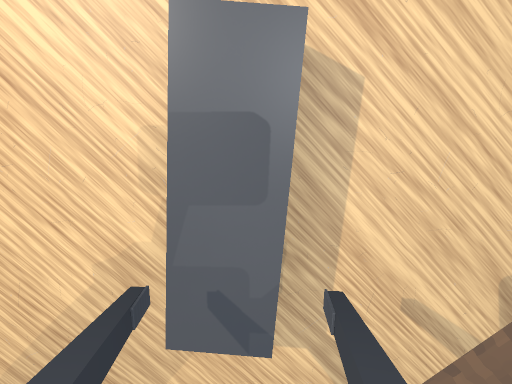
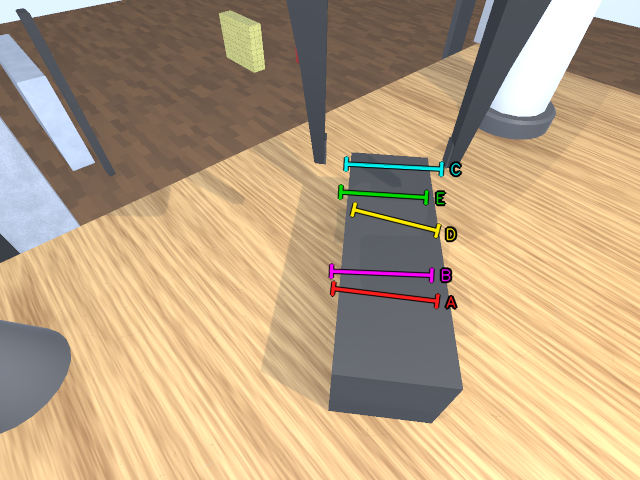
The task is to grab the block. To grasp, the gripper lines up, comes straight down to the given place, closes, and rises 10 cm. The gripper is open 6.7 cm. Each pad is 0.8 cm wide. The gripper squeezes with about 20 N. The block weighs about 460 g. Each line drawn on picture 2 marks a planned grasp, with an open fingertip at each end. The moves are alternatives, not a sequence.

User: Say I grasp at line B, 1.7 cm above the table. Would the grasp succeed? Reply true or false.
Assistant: true

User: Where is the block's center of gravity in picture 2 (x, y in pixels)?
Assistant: [385, 266]

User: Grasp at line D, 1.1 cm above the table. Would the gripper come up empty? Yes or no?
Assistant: Yes

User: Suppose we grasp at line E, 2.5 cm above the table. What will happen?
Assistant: It swings in the fingers, since they grip too far from its center of mass.

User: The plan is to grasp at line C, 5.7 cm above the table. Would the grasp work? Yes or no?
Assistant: No
